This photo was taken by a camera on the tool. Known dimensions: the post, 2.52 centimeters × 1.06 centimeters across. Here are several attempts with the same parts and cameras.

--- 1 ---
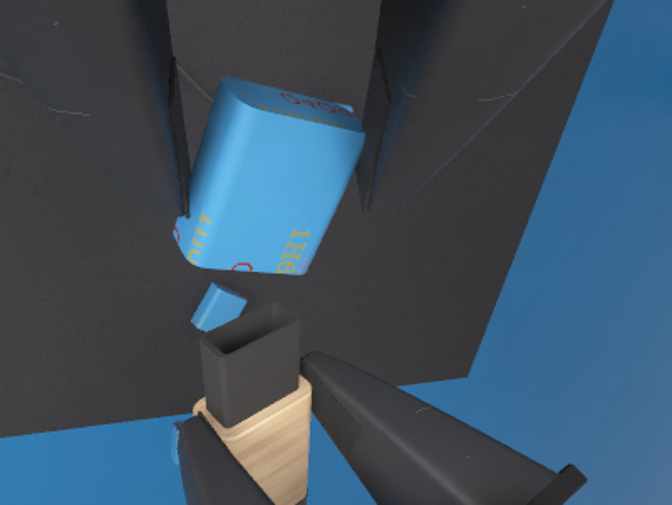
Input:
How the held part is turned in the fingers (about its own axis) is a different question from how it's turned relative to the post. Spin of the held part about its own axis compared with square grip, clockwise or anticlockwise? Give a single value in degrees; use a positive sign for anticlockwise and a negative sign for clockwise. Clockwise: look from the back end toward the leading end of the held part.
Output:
21

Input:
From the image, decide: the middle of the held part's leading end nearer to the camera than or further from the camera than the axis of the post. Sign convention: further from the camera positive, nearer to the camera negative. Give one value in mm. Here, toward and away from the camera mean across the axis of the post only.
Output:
-3

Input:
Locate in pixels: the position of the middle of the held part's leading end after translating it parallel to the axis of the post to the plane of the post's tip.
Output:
(244, 334)

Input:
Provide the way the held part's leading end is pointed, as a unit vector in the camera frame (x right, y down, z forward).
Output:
[-0.33, 0.76, 0.56]

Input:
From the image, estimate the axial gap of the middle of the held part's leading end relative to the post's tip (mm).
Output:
23

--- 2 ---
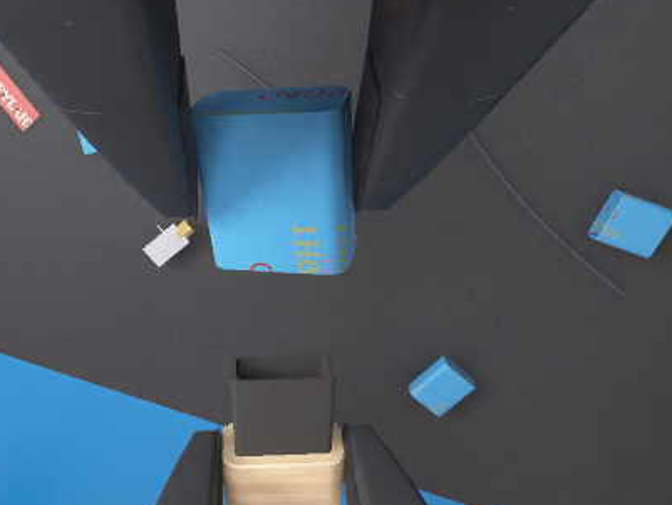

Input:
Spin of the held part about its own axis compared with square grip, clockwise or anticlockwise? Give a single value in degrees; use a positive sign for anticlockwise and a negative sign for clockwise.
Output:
-19

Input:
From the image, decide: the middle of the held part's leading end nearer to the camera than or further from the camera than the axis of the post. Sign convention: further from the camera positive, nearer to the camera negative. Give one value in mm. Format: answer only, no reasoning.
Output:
2

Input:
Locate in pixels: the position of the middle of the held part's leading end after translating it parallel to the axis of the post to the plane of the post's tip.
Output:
(284, 362)

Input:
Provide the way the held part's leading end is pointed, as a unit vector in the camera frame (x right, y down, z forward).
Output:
[0.13, 0.80, 0.59]

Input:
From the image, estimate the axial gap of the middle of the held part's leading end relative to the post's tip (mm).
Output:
29

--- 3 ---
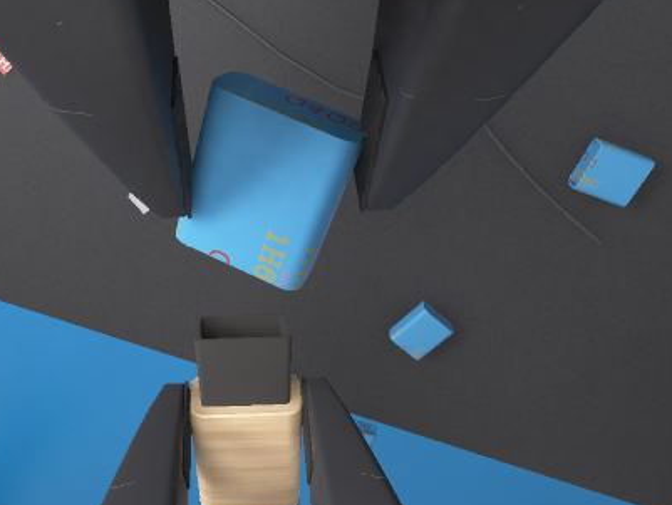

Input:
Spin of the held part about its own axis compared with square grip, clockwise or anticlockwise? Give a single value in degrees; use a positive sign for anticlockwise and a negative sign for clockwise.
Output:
-22

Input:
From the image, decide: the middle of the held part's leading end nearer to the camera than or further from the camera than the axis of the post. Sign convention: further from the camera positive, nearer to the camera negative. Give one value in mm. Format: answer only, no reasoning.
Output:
-10

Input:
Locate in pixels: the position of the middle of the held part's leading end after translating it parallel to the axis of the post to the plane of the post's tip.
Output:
(247, 351)

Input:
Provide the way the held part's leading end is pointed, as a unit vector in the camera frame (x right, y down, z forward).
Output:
[-0.28, 0.75, 0.60]

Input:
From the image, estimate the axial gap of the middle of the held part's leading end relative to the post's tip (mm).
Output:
29

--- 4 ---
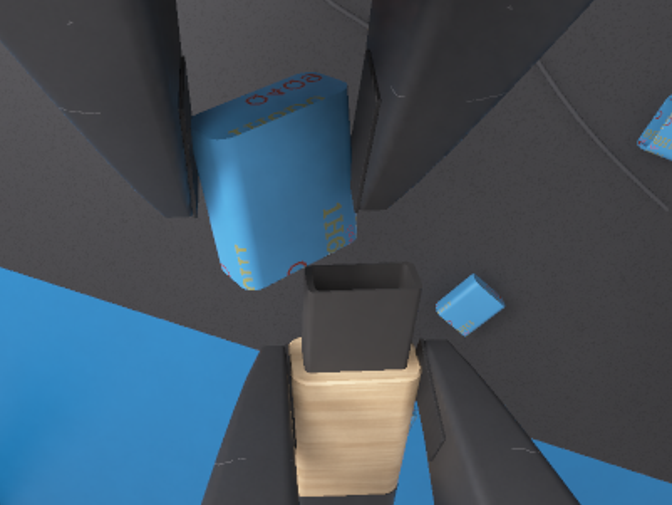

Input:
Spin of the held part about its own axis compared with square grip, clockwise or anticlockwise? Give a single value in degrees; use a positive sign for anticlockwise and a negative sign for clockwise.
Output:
30

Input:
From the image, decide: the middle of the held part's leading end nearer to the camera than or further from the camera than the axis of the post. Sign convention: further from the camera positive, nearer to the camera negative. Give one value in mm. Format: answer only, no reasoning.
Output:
0

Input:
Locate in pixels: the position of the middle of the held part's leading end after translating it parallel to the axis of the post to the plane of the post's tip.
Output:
(289, 272)

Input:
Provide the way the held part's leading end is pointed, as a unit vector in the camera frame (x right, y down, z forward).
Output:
[0.17, 0.74, 0.65]

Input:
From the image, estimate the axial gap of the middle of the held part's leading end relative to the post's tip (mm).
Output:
6

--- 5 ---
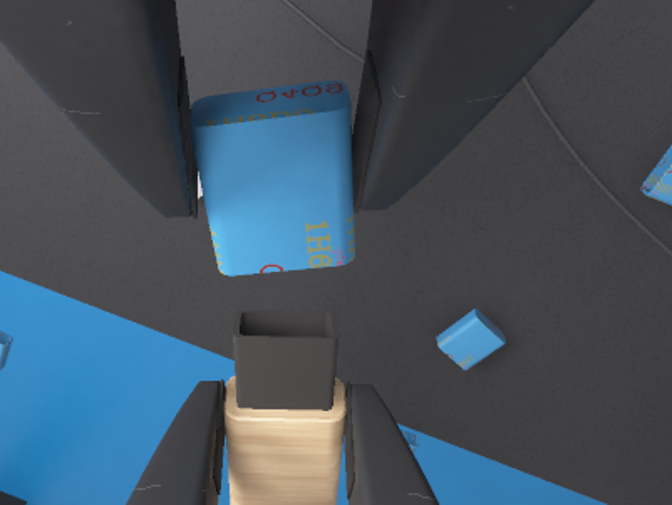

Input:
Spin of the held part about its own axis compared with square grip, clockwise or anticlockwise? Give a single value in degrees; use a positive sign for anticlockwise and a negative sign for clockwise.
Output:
-3

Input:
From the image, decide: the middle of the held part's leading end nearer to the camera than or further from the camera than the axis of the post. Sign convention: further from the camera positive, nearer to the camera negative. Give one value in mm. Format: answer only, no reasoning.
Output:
0

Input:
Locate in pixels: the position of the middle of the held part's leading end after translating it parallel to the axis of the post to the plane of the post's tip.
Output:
(284, 324)

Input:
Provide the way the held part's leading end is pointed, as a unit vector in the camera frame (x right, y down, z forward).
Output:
[0.14, 0.75, 0.65]

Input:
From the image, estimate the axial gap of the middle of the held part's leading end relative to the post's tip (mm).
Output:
20

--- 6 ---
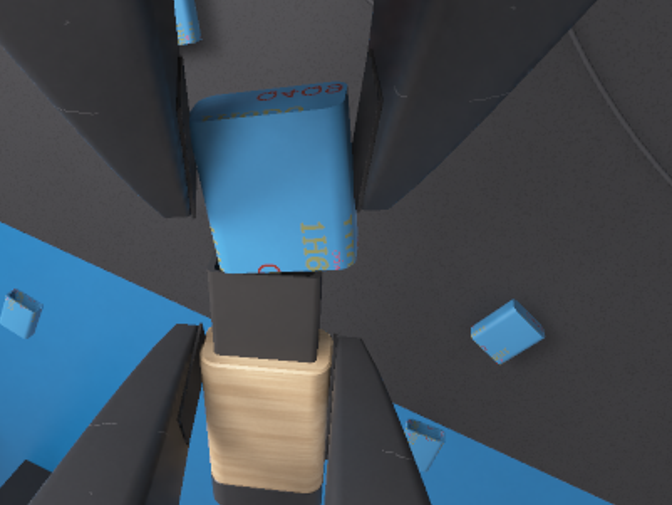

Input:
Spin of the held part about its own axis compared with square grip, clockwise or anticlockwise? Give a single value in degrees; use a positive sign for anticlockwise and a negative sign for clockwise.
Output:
-13

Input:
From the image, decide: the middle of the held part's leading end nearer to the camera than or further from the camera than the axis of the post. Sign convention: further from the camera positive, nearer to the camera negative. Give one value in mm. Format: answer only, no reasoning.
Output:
0

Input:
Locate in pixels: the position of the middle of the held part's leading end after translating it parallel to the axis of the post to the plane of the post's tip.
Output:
(288, 262)

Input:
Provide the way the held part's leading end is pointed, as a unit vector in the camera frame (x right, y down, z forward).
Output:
[0.17, 0.78, 0.60]

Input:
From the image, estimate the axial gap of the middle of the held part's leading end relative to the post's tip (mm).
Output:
2

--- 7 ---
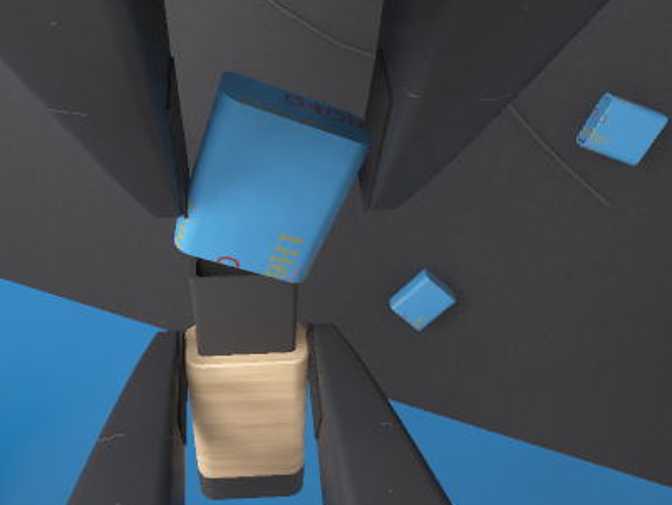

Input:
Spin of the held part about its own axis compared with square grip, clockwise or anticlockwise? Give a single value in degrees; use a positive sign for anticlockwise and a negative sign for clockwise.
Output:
0

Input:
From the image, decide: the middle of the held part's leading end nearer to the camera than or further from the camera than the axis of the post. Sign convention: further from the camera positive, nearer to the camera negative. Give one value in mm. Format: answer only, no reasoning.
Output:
-6

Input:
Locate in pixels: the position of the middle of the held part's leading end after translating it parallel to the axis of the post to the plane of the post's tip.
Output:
(241, 279)

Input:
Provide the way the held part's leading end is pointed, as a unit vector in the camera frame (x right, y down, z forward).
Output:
[-0.33, 0.72, 0.61]

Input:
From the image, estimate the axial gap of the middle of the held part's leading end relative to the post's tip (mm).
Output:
8

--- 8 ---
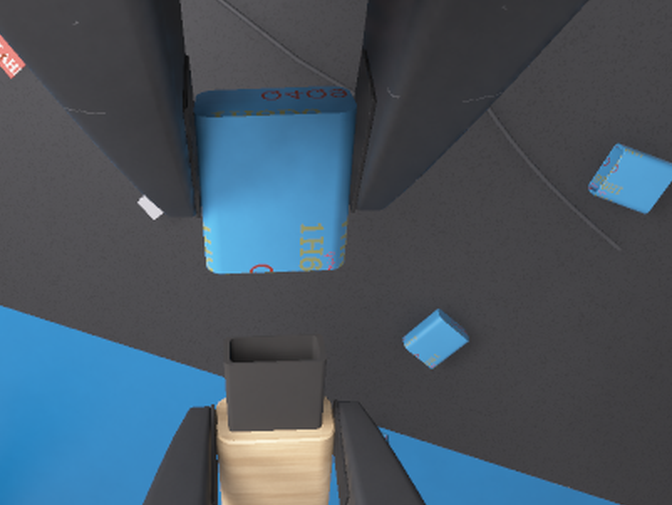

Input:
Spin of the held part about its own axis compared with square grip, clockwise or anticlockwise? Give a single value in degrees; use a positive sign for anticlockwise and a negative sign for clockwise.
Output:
0

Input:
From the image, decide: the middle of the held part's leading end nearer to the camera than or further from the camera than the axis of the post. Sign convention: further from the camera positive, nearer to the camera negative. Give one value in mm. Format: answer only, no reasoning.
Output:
0

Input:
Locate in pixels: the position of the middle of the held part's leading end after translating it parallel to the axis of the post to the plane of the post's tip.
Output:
(274, 348)

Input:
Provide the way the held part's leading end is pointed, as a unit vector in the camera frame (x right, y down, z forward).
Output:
[0.03, 0.78, 0.63]

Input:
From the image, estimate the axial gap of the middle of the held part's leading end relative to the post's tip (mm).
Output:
27
